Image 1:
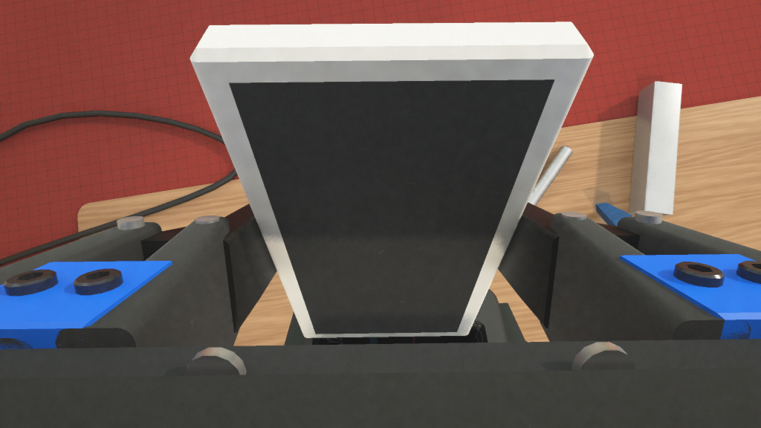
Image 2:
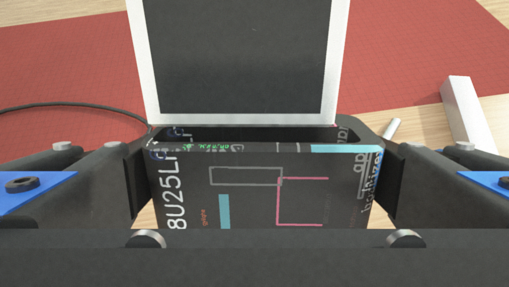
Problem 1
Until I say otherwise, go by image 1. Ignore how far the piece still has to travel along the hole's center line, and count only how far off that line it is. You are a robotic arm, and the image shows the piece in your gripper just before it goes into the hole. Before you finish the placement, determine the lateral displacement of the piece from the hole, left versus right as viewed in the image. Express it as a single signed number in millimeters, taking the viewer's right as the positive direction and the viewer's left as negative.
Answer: -5.7 mm

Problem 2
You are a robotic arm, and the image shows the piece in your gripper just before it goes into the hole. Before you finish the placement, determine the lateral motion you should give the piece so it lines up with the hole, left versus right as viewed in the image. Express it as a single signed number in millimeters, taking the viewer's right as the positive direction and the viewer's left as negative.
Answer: +5.7 mm

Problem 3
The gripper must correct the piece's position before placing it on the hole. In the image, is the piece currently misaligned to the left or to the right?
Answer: To the left

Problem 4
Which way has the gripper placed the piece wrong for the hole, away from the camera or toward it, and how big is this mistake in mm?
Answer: Away from the camera, 4.3 mm.

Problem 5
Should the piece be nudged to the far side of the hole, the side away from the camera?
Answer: No
